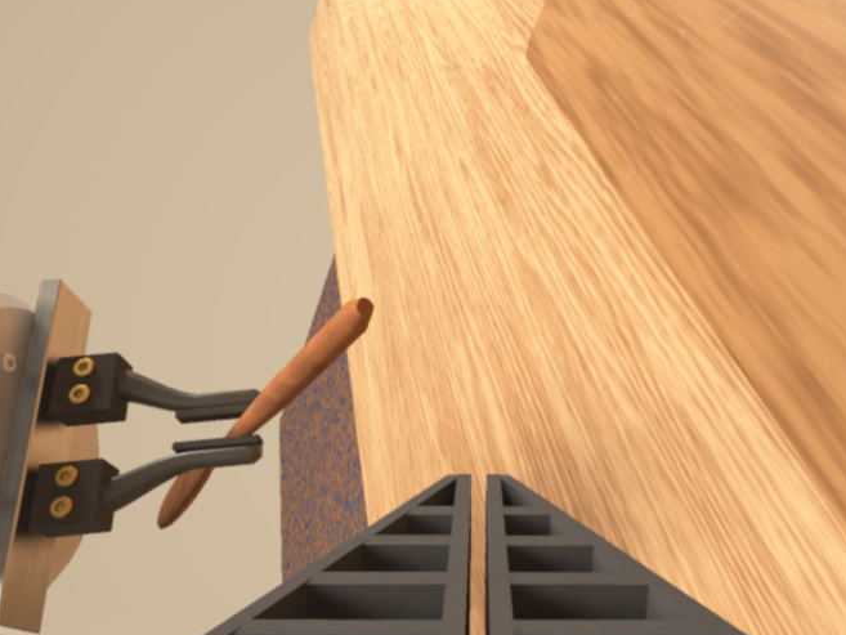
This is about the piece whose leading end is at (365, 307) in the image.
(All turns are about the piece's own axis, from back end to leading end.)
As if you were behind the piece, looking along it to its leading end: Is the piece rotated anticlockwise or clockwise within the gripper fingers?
anticlockwise
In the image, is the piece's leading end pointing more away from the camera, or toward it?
toward
